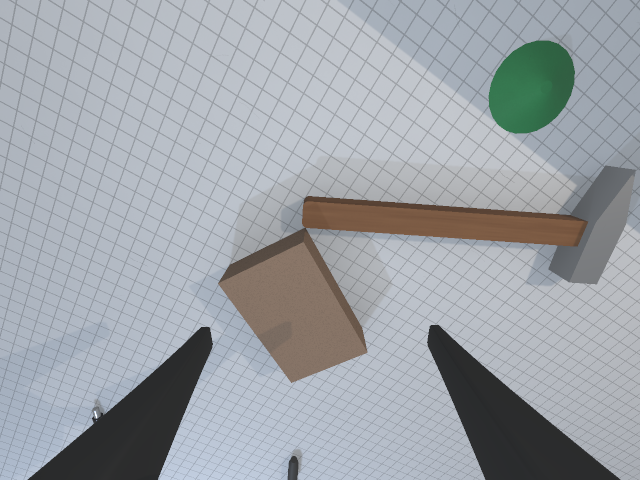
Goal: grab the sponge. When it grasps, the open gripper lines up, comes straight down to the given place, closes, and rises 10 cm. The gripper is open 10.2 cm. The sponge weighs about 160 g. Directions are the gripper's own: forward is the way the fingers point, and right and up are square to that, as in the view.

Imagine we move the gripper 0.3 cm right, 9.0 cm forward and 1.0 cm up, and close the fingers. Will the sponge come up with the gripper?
No.

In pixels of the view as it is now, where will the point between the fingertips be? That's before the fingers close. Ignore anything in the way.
[323, 243]

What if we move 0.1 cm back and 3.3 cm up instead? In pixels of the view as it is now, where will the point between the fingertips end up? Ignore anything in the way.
[319, 273]

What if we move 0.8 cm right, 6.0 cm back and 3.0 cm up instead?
[352, 400]

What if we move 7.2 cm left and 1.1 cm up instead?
[161, 317]

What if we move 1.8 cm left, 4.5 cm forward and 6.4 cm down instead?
[295, 366]
